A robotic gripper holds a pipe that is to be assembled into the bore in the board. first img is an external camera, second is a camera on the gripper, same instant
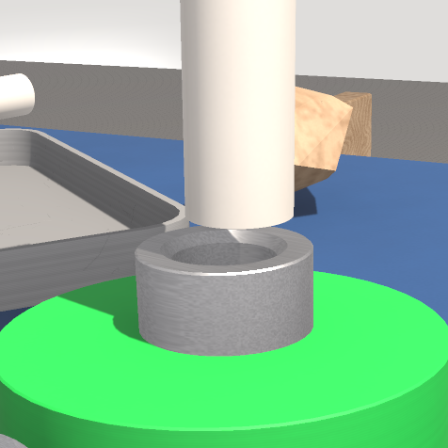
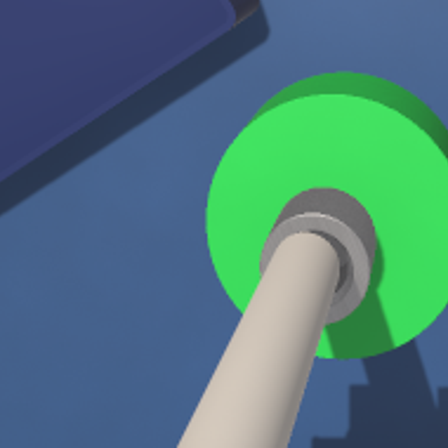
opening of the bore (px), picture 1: [223, 246]
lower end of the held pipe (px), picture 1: [239, 214]
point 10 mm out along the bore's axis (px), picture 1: [222, 193]
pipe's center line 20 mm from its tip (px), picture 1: [238, 101]
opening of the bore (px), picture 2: [314, 270]
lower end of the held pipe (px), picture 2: [306, 266]
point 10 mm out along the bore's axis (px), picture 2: [305, 294]
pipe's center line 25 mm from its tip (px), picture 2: [279, 334]
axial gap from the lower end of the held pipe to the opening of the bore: 7.3 mm
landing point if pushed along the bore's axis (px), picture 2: [312, 250]
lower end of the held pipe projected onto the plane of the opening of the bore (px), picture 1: [240, 253]

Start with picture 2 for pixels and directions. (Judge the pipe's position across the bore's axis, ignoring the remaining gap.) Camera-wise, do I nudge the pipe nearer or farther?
farther

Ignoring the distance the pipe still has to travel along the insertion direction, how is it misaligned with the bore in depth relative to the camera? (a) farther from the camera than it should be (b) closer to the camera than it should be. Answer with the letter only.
b

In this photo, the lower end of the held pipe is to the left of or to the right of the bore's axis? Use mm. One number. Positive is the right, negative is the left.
-2.5

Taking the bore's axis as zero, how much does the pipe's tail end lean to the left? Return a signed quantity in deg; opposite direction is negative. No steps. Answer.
+1.0
